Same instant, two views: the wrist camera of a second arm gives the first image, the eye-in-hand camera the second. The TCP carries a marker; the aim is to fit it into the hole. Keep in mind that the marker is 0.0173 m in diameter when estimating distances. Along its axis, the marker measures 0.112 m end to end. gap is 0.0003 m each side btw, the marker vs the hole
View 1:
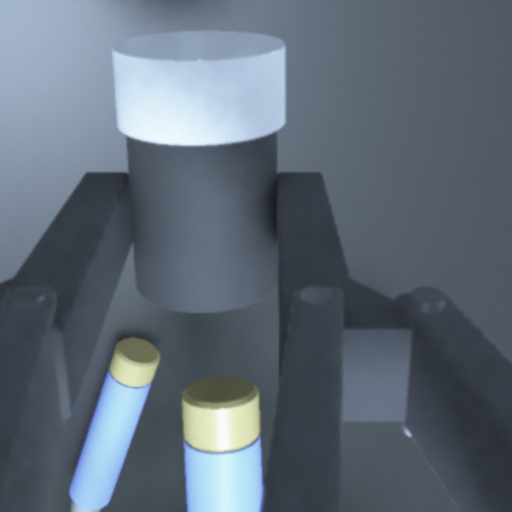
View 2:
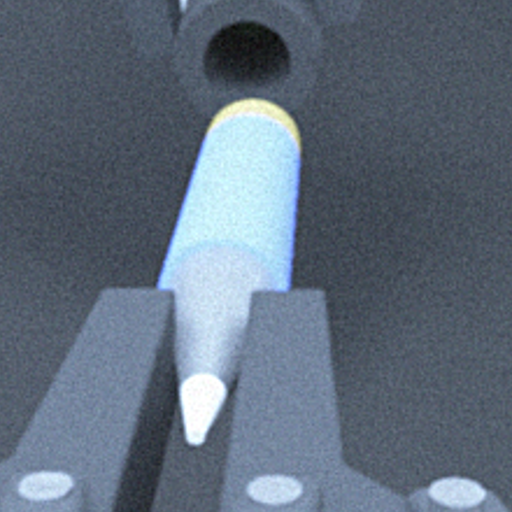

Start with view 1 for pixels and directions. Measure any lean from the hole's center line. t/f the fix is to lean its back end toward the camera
false
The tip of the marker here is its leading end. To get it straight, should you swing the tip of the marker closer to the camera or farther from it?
closer
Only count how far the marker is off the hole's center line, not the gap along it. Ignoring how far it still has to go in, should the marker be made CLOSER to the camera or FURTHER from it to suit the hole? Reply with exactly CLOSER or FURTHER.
CLOSER
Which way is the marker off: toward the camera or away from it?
Away from the camera, 4 mm.
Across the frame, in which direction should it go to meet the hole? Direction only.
left
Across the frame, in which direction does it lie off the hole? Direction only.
right
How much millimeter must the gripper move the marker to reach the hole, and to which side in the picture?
2 mm to the left
